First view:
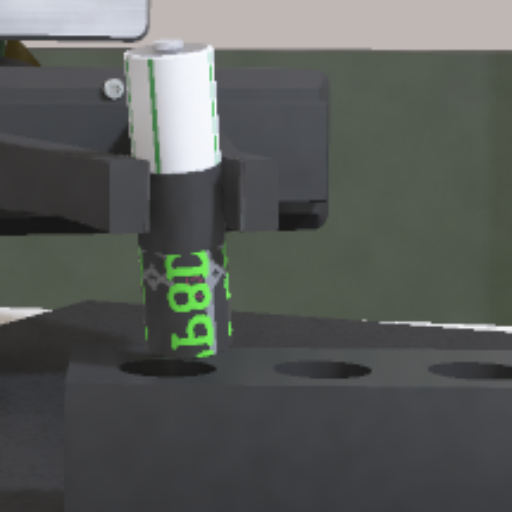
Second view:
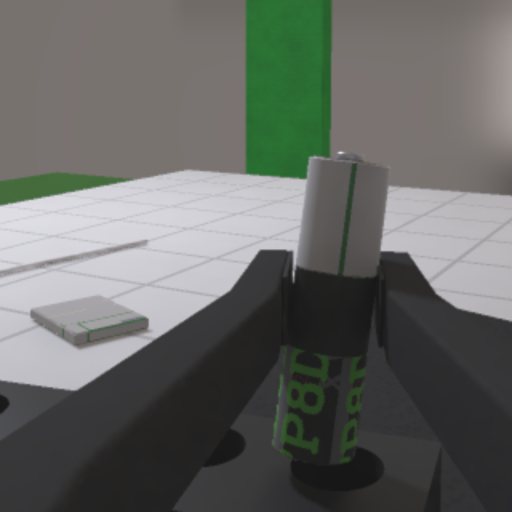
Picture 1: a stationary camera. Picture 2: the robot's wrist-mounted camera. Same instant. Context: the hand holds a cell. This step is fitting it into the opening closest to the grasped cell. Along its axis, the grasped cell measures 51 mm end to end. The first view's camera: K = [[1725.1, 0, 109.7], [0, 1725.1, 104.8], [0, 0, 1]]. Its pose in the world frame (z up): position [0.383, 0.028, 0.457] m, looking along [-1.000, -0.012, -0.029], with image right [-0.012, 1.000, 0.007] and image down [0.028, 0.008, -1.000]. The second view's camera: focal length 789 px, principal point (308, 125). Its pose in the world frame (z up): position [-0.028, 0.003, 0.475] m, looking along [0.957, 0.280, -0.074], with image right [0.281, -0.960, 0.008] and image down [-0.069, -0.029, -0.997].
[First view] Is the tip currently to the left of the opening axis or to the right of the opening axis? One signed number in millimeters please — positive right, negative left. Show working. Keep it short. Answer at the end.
Tip at (189, 346), opening at (166, 368)
Gap along the axis ≈ 3.3 mm
Pushed straight in, it lands at (189, 366)
Its miss has a component of 22.4 px right
Scale that way ≈ 6.05 px/mm
Offset = 22.4 / 6.05 = 3.7 mm
So: 3.7
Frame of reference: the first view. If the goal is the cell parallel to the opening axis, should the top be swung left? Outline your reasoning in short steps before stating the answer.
Tip at (189, 346)
50 mm back along its center line: (168, 48)
If it were straight, that would be at (192, 44)
The difference has a component of 24.0 px left
At about 6.14 px/mm, that's 24.0 / 6.14 = 3.9 mm
Its top leans asin(3.9 / 50) = 4° that way, so its tip points right
So: no
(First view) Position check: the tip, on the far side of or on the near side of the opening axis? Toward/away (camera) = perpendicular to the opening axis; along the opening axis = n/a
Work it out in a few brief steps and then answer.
The first view: tip at (189, 346), opening at (166, 368)
The second view: tip at (313, 449), opening at (337, 466)
Let g be the gap along the axis, d the offset away from the first view's camera, and s the offset to the right in the first view
s ≈ 3.7 mm
In the first view it looks 3.6 mm out along the axis: 0.98 g + 0.18 d = 3.6
In the second view it looks 2.4 mm out along the axis: 0.89 g - 0.45 d + 0.12 s = 2.4
Solving: g = 3.3 mm, d = 2.1 mm
So: far side
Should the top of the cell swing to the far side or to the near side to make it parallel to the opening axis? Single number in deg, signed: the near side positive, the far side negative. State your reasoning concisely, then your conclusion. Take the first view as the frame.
If it were straight, the cell would be seen about 80° from end-on
It's seen about 72° from end-on
Its top leans 80 - 72 = 8° to the near side, so its tip points to the far side
So: -8
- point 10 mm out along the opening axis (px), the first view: (167, 307)
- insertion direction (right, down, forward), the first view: [-0.01, 1.00, 0.03]
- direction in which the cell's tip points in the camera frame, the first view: [0.08, 0.98, 0.18]
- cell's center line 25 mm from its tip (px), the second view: (332, 304)
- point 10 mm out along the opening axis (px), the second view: (337, 409)
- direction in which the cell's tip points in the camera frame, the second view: [-0.13, 0.99, -0.05]
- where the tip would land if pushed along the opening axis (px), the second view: (313, 468)
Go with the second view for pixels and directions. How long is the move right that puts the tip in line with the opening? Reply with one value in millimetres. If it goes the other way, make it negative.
4.1
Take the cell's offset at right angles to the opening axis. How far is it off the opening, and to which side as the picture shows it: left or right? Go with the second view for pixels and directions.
4.1 mm to the left
